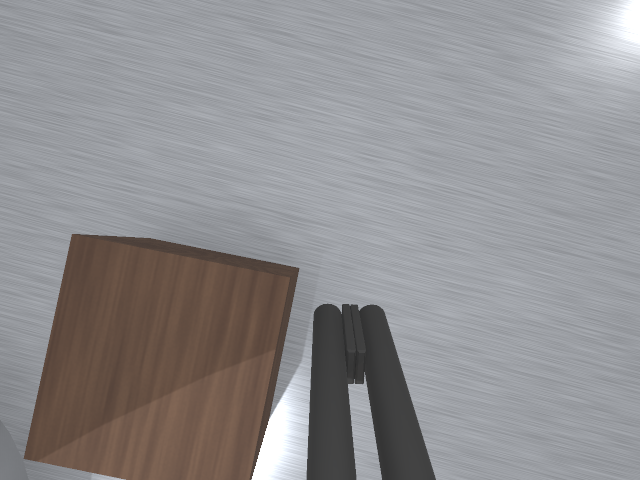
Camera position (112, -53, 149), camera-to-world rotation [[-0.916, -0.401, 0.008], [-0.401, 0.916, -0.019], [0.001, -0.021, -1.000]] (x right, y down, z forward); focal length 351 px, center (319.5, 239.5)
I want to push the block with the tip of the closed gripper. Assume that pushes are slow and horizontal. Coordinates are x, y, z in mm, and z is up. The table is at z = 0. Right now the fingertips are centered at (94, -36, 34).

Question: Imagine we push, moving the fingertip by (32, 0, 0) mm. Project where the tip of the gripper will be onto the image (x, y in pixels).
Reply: (259, 277)

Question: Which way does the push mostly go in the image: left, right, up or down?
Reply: left

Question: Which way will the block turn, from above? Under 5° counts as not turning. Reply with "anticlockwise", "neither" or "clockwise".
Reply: anticlockwise

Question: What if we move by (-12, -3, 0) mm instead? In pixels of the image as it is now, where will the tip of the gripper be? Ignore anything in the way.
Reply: (387, 323)

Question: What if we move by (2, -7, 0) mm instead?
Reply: (351, 296)
